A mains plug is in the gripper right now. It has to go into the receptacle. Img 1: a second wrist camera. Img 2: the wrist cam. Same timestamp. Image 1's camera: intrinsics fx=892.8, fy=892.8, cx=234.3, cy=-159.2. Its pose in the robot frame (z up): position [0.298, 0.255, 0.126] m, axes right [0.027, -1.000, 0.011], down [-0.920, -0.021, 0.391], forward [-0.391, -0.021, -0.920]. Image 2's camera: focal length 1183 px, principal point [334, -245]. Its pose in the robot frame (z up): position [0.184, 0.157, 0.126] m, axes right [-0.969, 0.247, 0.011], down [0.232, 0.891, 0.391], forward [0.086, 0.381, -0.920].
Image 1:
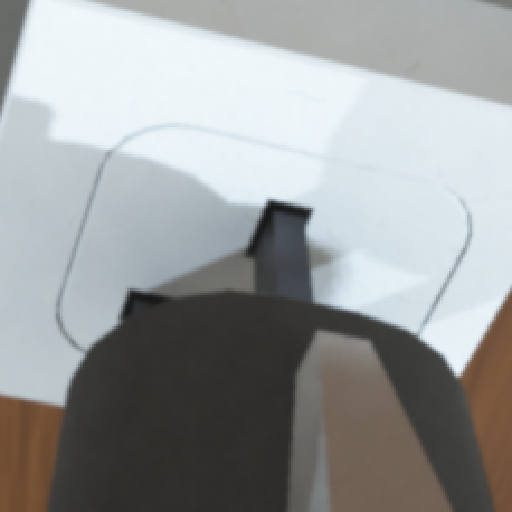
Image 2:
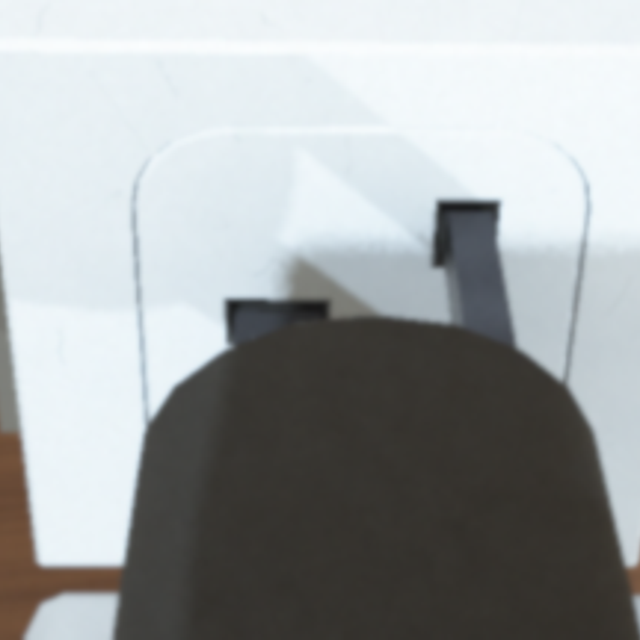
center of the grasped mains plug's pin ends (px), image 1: [259, 278]
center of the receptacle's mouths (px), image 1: [259, 276]
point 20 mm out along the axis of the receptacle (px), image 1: [266, 437]
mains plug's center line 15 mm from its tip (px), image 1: [264, 393]
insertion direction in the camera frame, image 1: [-0.01, -0.39, 0.92]
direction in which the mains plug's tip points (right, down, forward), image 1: [-0.01, -0.39, 0.92]
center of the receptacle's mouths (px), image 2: [357, 322]
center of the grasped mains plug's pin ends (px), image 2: [358, 323]
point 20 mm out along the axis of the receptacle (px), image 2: [364, 534]
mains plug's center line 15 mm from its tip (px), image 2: [364, 475]
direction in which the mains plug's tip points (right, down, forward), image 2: [-0.01, -0.39, 0.92]
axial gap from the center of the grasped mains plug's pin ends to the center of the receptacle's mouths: 0.2 mm
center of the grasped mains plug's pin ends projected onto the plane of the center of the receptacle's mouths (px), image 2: [358, 321]
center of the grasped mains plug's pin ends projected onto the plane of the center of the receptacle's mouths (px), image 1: [259, 277]
